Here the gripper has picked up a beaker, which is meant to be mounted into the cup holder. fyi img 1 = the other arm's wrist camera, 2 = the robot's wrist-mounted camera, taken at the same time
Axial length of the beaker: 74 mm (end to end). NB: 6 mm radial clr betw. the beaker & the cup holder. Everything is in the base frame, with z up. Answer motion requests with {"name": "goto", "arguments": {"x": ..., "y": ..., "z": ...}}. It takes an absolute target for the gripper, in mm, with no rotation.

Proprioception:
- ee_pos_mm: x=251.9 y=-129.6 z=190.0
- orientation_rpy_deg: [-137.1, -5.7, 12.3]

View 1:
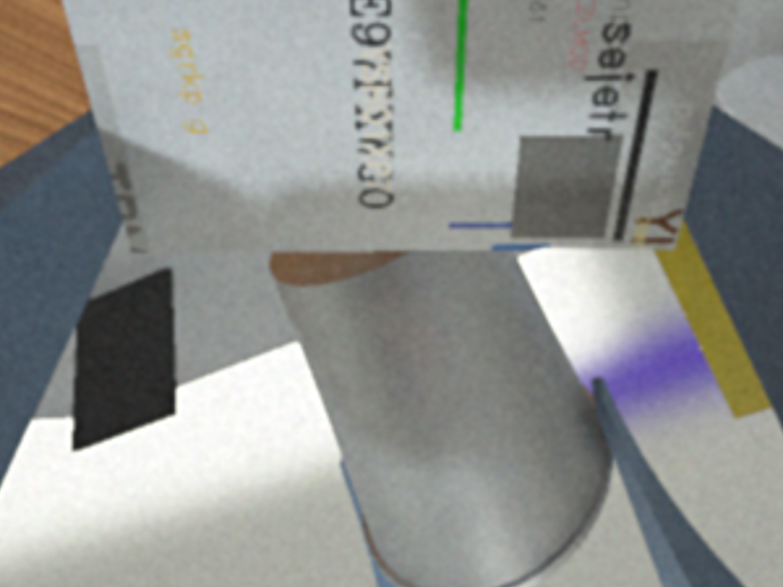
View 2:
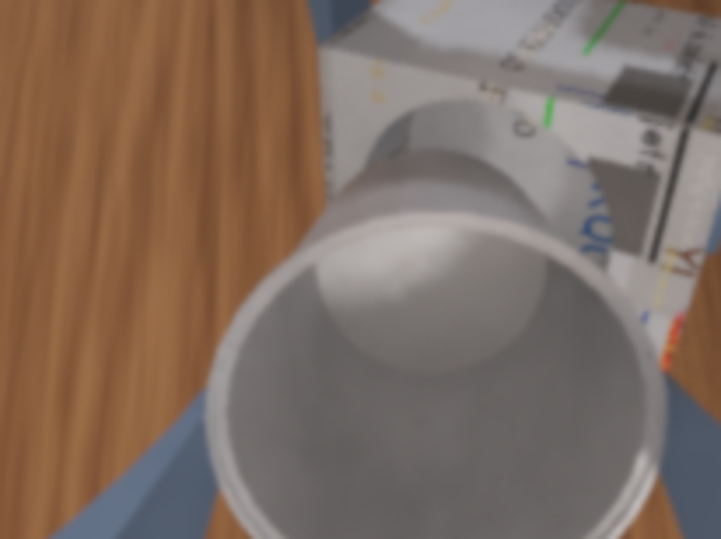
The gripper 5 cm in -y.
{"name": "goto", "arguments": {"x": 251.9, "y": -179.6, "z": 190.0}}
